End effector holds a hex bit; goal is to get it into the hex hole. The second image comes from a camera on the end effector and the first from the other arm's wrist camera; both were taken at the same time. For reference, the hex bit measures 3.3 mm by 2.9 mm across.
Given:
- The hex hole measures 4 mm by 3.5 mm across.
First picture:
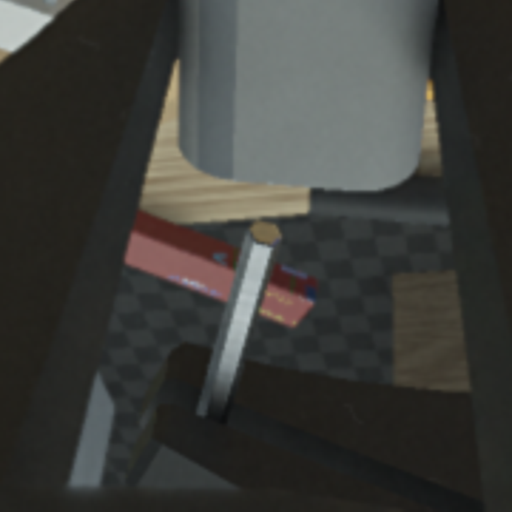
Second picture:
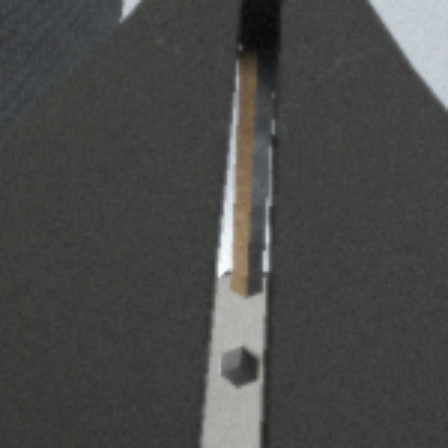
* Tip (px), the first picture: [264, 232]
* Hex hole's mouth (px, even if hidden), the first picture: [287, 137]
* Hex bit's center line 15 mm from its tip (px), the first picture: [233, 341]
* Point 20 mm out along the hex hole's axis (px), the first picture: [278, 302]
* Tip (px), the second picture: [246, 284]
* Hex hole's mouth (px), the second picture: [239, 365]
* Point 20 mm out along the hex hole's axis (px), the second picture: [248, 245]
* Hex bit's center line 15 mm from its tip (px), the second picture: [252, 160]
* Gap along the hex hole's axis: 1.12 cm
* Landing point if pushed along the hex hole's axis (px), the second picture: [242, 349]
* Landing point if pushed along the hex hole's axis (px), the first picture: [269, 136]

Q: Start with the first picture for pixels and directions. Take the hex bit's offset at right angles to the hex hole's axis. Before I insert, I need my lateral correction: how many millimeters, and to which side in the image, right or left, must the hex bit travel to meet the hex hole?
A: 1.6 mm, right

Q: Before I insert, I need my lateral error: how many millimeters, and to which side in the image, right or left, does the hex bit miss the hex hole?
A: 1.6 mm, left

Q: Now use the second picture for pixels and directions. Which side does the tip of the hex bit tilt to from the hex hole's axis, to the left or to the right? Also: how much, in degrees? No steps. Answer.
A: Right, 1°
